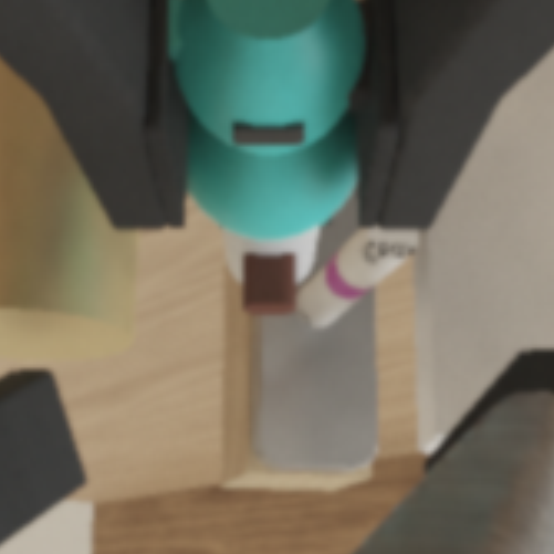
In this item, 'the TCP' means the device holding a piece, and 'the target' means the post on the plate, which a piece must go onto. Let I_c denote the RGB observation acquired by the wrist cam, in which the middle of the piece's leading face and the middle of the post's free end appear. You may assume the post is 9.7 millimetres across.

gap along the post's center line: 13 mm
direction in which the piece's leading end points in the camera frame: [0.00, 0.26, 0.96]
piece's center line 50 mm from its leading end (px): (268, 84)
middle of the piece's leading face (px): (269, 251)
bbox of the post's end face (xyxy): [367, 208, 418, 259]
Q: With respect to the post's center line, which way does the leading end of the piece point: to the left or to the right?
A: right
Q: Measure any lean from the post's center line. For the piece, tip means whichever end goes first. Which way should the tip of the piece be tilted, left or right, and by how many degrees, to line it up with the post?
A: Left, 14 degrees
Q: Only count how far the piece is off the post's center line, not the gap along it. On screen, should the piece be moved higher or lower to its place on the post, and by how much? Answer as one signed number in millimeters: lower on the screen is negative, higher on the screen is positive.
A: +10 mm
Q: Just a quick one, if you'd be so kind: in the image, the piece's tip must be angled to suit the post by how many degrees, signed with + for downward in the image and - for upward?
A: -2°
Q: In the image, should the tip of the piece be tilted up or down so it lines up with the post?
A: up
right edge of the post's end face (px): (418, 236)
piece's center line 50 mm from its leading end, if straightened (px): (380, 106)
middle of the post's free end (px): (393, 233)
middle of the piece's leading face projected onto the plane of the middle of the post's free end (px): (251, 275)
